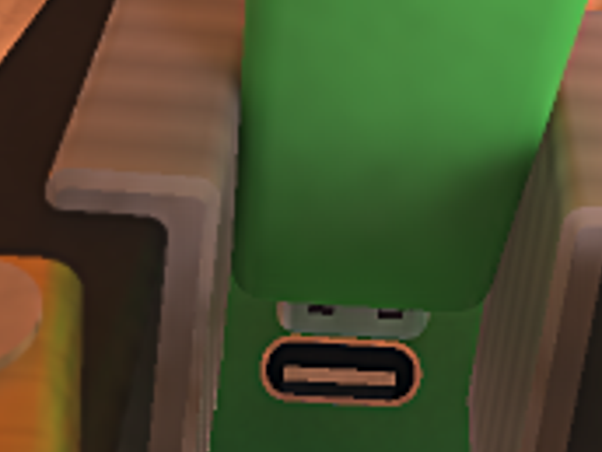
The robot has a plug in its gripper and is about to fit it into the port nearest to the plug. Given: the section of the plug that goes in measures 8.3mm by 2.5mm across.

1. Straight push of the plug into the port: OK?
Yes. It's lined up and straight, so push it straight in.
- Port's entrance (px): (341, 370)
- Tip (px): (352, 314)
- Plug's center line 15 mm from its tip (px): (378, 181)
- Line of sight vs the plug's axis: 23°
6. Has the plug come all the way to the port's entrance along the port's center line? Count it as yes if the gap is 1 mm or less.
No
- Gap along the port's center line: 7.9 mm
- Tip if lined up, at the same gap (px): (352, 313)
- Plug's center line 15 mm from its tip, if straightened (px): (379, 181)
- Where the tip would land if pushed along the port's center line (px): (341, 371)
